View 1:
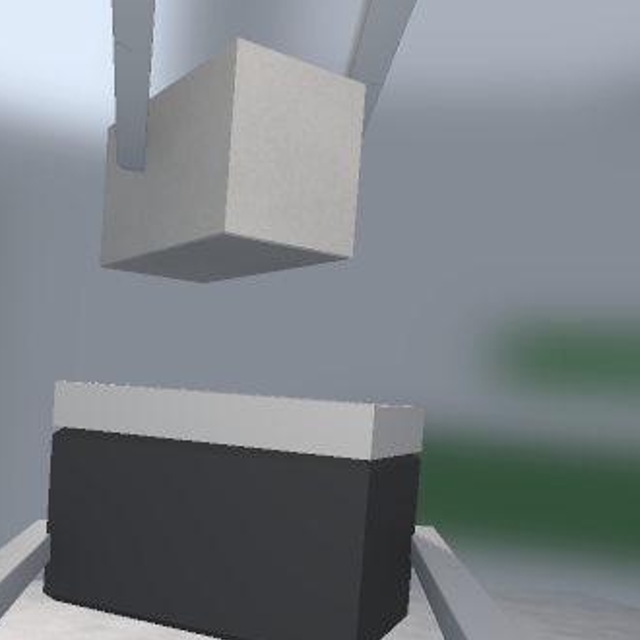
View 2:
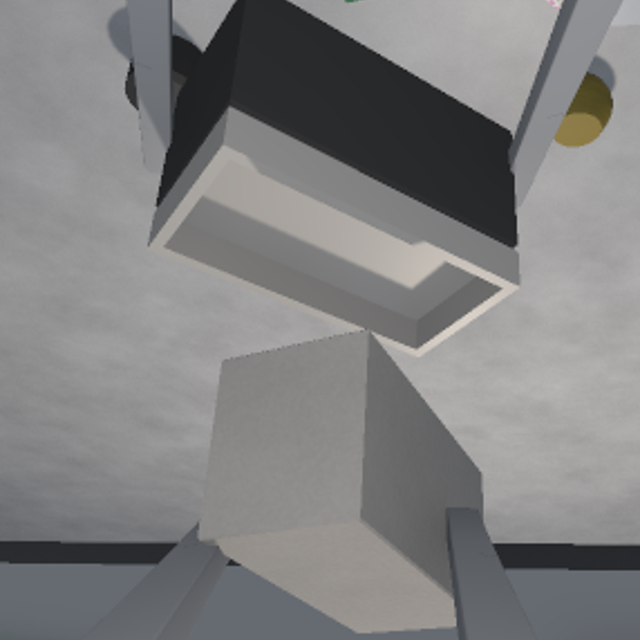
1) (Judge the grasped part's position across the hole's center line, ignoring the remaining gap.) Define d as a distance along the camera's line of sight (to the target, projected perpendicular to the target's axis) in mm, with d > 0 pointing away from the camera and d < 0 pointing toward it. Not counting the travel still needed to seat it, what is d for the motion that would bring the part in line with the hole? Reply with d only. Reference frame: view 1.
-10.7

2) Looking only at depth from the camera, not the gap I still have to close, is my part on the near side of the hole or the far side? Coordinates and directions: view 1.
It's on the far side.

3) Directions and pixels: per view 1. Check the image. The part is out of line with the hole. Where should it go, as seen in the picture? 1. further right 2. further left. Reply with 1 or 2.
1
